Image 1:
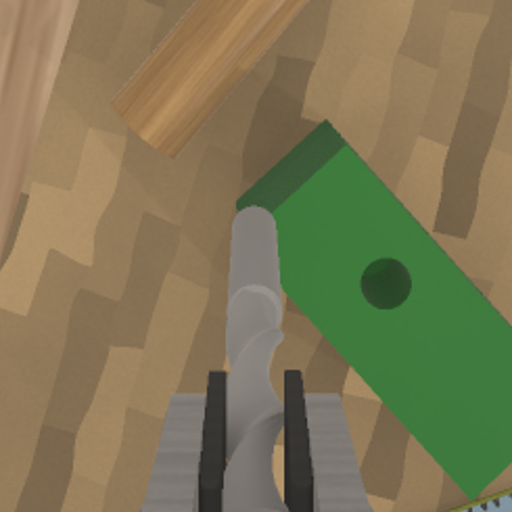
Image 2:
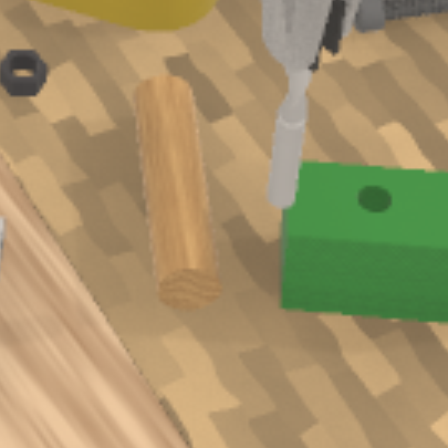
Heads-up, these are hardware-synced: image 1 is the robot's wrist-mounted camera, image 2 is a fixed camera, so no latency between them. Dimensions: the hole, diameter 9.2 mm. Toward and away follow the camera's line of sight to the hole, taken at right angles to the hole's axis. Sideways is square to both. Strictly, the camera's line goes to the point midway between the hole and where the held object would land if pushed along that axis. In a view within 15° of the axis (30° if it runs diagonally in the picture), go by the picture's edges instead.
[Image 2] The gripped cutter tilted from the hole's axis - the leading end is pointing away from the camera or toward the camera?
Away
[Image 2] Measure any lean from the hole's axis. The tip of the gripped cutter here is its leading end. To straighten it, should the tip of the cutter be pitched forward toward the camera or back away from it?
The tip should be pitched forward toward the camera.
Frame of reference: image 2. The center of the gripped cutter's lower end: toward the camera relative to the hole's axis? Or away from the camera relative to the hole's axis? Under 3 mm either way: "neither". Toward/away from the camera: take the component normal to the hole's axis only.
Toward
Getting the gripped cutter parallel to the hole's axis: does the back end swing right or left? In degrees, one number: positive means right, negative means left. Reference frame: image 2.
-1
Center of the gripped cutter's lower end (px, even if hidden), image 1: (254, 226)
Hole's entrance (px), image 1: (386, 283)
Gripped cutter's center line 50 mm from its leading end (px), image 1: (255, 366)
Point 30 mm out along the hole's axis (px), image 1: (423, 349)
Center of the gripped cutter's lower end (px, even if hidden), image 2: (280, 198)
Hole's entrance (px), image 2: (374, 198)
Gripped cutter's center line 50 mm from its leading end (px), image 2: (296, 79)
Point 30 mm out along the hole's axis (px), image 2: (384, 123)
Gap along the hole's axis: 8 mm
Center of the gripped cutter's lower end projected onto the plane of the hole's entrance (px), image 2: (278, 219)
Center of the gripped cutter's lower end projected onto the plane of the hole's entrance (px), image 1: (252, 213)
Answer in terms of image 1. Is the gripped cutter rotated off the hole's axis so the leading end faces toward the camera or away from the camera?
Toward
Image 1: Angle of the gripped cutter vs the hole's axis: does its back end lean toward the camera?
No
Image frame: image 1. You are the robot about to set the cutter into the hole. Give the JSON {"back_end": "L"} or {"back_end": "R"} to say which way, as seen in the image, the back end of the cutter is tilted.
{"back_end": "L"}
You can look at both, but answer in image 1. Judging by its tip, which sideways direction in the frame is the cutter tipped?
Right
